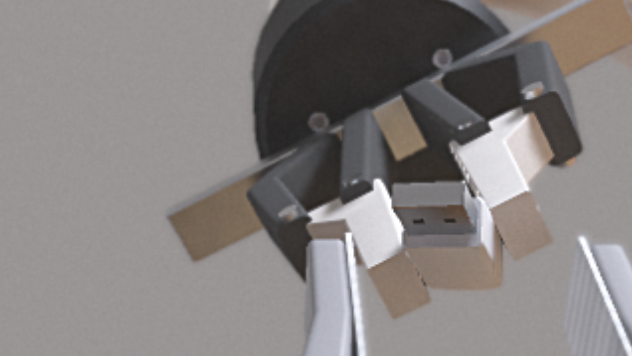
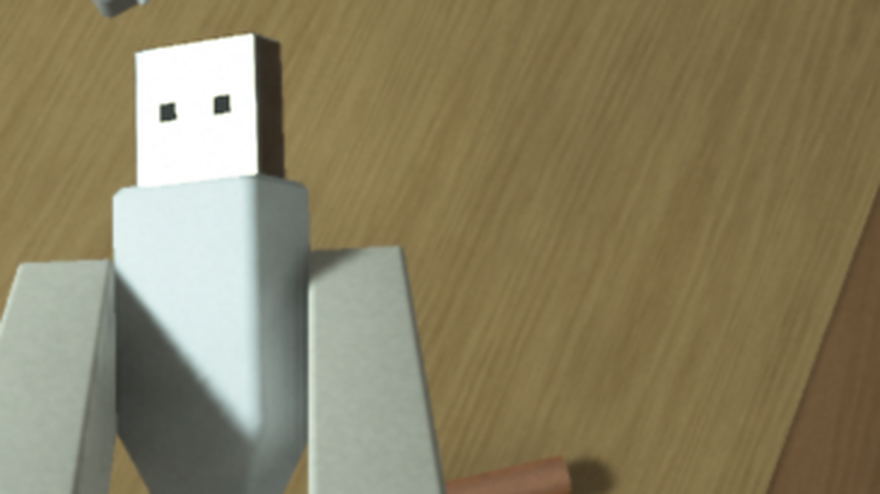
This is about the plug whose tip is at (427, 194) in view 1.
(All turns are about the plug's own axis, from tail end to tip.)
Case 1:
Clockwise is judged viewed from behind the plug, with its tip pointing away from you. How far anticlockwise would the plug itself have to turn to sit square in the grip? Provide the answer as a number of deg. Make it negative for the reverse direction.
-27
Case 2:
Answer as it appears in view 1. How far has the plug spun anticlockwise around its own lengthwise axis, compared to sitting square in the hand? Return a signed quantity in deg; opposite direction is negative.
-27
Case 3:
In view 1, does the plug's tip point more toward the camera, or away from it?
Toward
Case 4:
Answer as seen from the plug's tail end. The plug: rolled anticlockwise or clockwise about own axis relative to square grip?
Anticlockwise
